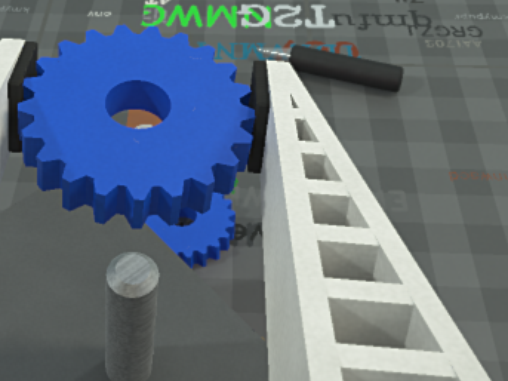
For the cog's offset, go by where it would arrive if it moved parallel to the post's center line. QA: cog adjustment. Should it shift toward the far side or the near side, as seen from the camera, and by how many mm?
Far side, 1.1 mm
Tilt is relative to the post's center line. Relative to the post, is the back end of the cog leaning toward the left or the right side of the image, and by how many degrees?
Toward the right side, 2 degrees
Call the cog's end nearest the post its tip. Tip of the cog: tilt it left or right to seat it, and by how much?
Right by 2°
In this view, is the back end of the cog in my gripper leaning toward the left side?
No
